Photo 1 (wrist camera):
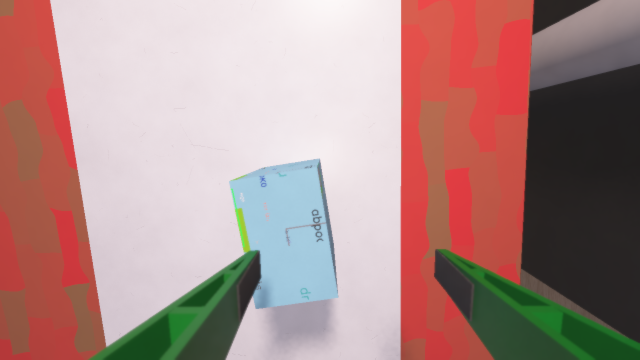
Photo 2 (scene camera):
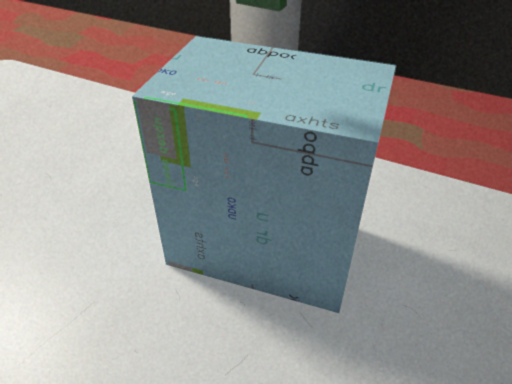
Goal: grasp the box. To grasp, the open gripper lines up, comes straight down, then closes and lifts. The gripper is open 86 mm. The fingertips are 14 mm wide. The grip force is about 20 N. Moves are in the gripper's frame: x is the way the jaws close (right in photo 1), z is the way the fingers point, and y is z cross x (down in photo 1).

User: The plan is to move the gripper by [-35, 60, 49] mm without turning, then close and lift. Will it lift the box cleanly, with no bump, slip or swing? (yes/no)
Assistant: no

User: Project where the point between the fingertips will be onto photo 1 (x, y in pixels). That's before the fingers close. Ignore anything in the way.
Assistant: [292, 312]

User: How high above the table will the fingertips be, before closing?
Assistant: 70 mm
